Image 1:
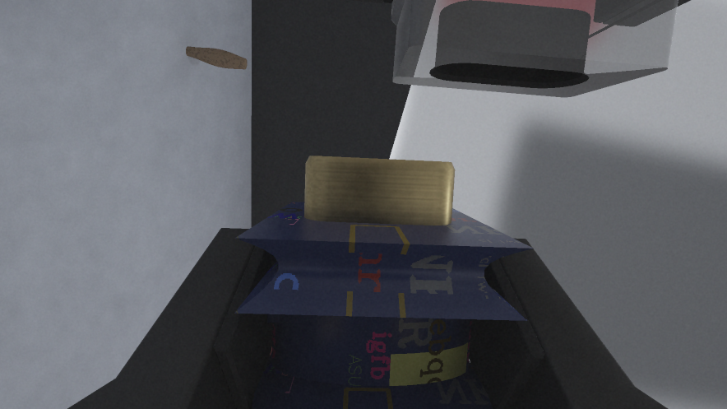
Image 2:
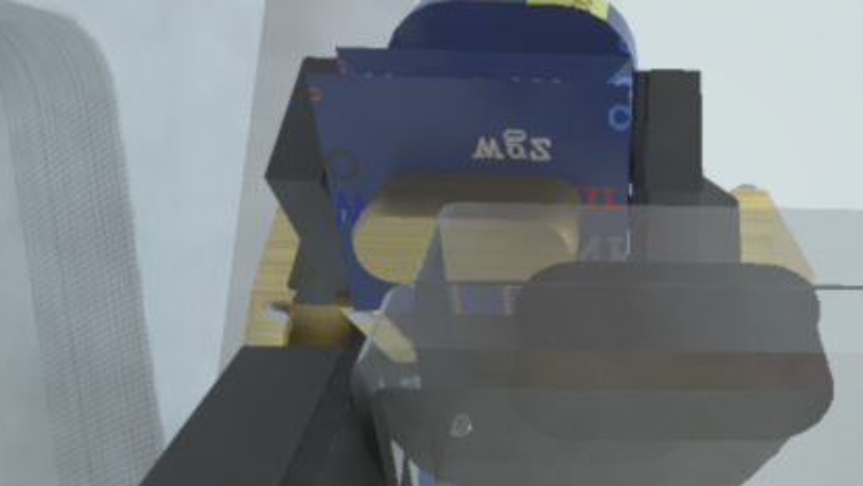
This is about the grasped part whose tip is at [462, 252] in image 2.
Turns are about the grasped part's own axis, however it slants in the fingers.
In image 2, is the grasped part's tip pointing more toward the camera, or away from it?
Toward
